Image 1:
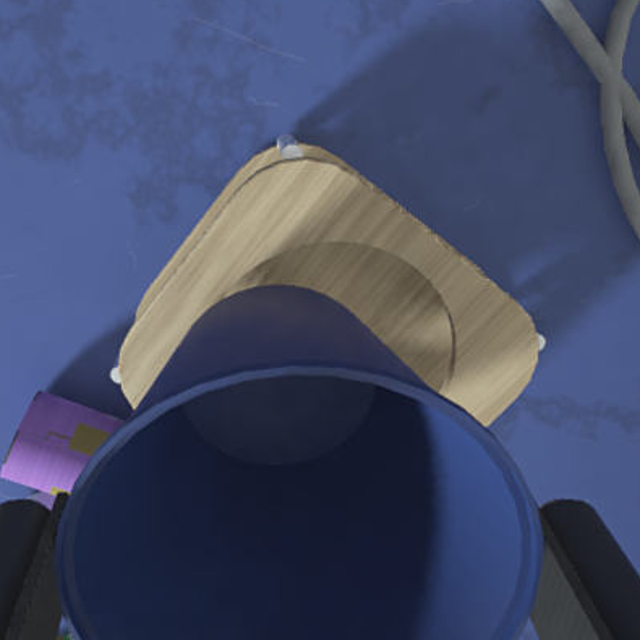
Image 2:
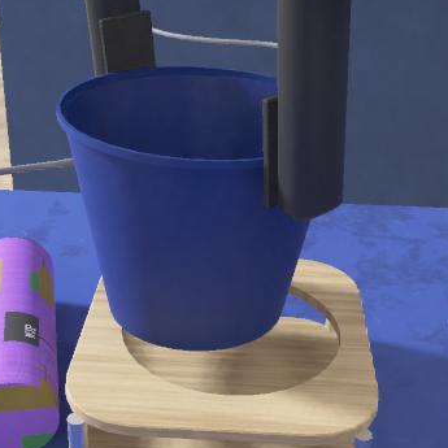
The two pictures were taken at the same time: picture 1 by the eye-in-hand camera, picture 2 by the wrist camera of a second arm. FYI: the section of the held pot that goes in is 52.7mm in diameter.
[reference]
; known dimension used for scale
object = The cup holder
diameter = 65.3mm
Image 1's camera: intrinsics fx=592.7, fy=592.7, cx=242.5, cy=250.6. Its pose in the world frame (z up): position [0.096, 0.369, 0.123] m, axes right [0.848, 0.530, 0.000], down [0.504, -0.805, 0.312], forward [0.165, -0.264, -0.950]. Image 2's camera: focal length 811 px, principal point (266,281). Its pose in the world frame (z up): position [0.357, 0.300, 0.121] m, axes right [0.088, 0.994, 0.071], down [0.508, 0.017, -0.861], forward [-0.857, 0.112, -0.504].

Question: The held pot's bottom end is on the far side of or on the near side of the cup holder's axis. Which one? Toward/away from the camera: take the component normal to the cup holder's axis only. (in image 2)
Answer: far side

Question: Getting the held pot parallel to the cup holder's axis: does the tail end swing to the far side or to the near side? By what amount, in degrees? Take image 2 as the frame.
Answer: 0.0 degrees

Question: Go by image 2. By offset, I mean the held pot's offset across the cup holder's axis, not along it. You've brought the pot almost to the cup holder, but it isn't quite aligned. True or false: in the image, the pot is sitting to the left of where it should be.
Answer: True

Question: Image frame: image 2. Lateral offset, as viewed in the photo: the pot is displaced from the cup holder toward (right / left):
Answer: Left
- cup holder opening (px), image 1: (329,361)
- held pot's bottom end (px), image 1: (276,380)
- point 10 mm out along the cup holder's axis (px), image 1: (335,381)
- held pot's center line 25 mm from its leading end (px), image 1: (282,440)
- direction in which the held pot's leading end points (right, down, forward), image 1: [0.00, -0.31, 0.95]
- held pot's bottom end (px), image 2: (196,301)
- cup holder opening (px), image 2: (232,327)
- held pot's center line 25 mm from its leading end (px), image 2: (199,228)
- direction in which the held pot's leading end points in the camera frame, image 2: [-0.07, 0.86, 0.50]
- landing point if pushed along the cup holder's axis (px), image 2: (196,309)
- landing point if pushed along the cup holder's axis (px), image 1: (276,374)

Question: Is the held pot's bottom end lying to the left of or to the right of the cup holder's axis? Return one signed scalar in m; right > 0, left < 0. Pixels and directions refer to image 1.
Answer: -0.0143

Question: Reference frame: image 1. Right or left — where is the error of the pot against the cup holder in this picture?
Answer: Left
